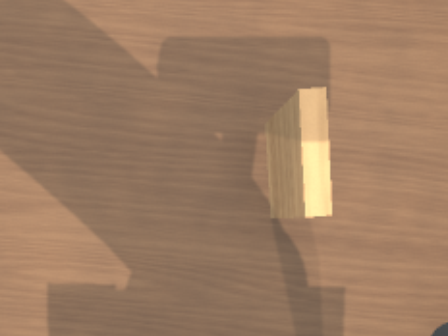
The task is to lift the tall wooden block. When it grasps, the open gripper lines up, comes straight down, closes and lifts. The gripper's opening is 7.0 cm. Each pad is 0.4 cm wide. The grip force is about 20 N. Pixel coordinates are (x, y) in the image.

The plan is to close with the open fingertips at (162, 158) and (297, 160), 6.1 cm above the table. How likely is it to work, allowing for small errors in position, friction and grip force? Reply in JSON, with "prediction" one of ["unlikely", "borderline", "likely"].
{"prediction": "unlikely"}
